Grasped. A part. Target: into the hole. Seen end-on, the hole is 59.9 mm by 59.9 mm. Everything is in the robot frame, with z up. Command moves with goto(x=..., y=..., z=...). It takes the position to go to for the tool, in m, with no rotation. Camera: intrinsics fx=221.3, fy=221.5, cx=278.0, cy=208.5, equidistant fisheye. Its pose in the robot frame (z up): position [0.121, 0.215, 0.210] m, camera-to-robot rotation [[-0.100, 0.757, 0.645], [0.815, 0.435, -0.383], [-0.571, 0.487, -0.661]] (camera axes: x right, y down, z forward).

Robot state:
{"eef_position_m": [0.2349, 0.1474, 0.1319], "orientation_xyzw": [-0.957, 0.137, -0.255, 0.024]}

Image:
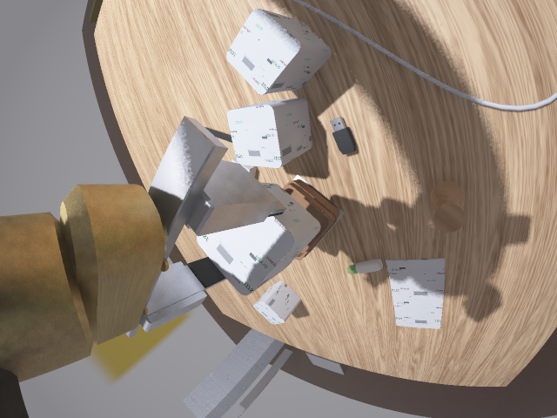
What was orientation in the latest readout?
[-0.957, 0.137, -0.255, 0.024]
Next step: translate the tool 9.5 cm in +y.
goto(x=0.2349, y=0.2424, z=0.1319)
